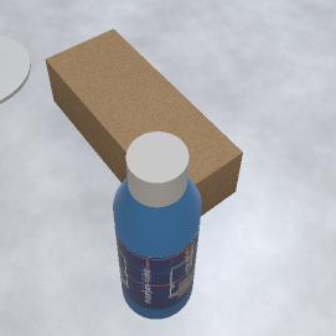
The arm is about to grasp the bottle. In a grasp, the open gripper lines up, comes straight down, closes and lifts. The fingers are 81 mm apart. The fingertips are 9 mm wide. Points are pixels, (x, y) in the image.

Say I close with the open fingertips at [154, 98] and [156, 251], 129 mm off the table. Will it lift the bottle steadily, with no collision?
Yes
